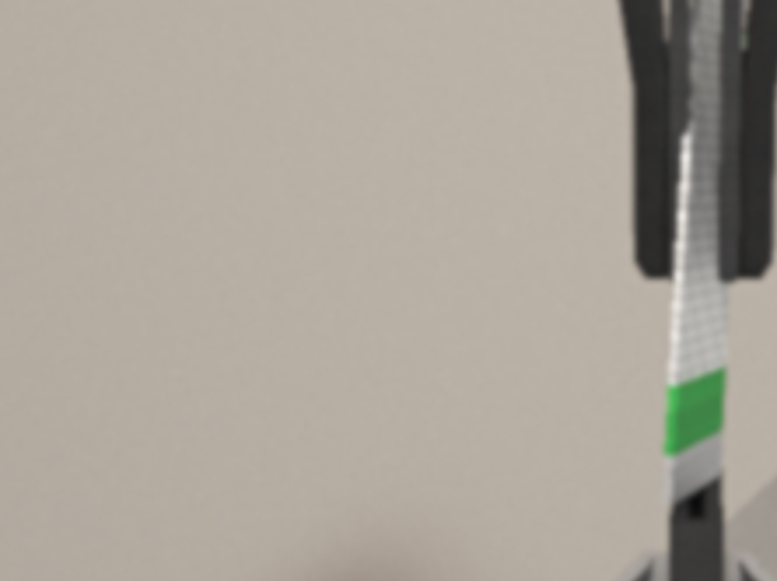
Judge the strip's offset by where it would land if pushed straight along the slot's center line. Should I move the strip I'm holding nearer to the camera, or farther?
I should move it farther.
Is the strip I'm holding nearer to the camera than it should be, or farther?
It's nearer than it should be.
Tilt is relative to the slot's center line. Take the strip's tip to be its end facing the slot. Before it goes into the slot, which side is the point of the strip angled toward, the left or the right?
It's angled toward the left.
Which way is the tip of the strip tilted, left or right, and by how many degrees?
Left, 3 degrees
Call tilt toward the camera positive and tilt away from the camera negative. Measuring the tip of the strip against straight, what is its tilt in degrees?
+5°
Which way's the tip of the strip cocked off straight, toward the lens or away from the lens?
Toward
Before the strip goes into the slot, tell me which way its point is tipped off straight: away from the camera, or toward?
Toward
